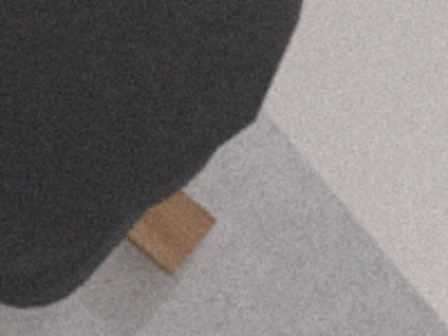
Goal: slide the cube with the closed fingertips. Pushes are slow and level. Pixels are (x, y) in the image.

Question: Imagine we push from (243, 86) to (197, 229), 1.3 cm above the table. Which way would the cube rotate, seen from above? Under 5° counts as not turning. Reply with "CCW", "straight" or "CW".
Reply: CW

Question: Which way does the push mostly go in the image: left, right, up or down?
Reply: down
